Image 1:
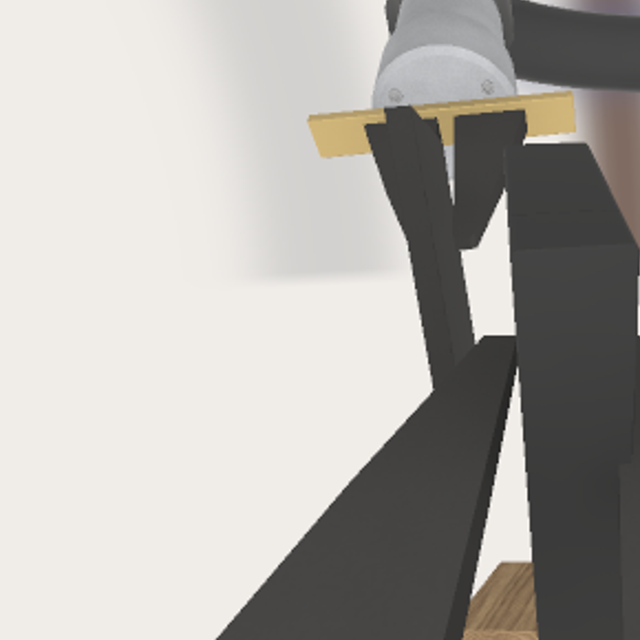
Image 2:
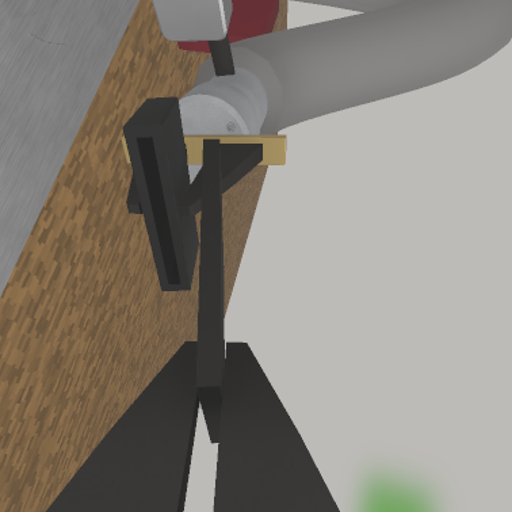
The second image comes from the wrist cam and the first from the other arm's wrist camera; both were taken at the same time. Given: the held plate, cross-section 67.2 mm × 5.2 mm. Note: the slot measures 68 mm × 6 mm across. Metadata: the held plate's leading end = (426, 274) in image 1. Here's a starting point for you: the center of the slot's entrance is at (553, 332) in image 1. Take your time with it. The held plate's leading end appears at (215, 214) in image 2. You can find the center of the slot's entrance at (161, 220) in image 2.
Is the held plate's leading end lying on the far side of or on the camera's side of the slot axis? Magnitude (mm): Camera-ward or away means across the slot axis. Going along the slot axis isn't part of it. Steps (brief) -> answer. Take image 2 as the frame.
Image 2: leading end at (215, 214), slot at (161, 220)
Image 1: leading end at (426, 274), slot at (553, 332)
Let g be the gap along the axis, d the offset away from image 2's camera, and s the offset to the right in image 2
s ≈ 20.1 mm
In image 2 it looks -9.8 mm out along the axis: 0.5 g + 0.86 d - 0.1 s = -9.8
In image 1 it looks 16.1 mm out along the axis: 0.54 g - 0.81 d - 0.22 s = 16.1
Solving: g = 13.0 mm, d = -16.6 mm
So: camera's side, 16.6 mm
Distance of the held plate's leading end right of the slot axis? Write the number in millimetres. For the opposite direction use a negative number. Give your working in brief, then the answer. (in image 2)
Leading end at (215, 214), slot at (161, 220)
Gap along the axis ≈ 12.9 mm
Pushed straight in, it lands at (217, 200)
Its miss has a component of 49.1 px right
Scale that way ≈ 2.44 px/mm
Offset = 49.1 / 2.44 = 20.1 mm
So: 20.1
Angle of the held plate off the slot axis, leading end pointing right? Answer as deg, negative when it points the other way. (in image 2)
-8
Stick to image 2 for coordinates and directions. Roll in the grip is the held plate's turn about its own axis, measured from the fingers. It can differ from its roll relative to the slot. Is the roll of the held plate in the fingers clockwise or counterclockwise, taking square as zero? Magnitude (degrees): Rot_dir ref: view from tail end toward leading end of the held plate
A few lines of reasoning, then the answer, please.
Across its leading end, its midline runs from (208, 214) to (222, 214)
Square in the fingers, that would run from (208, 214) to (222, 214)
So it's rolled about 0°
So: 0°
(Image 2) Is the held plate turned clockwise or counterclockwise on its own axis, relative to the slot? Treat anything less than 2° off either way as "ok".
clockwise
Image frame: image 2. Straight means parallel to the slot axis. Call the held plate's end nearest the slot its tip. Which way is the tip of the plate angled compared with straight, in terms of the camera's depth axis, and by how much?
Toward the camera, 19°
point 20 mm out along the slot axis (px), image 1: (546, 285)
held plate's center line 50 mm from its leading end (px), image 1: (445, 254)
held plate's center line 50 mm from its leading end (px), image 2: (215, 332)
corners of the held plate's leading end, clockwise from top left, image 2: (203, 138), (220, 138), (223, 265), (212, 265)
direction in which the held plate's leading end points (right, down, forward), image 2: [-0.03, -0.87, 0.49]
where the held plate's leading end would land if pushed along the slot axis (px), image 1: (419, 305)
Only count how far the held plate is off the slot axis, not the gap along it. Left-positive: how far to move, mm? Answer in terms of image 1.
-25.4 mm
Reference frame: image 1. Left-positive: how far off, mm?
25.4 mm
